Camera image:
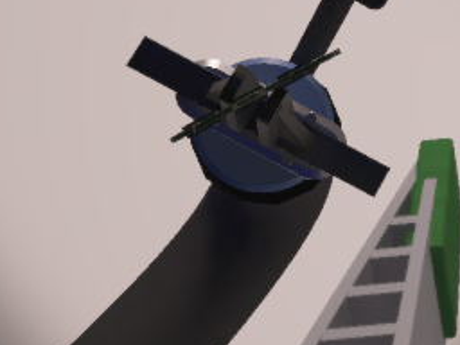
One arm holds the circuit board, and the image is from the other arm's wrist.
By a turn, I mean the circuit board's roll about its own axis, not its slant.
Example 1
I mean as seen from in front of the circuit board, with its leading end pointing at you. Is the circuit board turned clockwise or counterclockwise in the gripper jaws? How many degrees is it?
31° clockwise
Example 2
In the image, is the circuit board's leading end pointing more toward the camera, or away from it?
Toward
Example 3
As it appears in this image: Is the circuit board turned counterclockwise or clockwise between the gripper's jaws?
Clockwise
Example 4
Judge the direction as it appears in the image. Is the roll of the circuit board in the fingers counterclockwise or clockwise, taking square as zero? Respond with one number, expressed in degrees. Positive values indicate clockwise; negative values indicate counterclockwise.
31
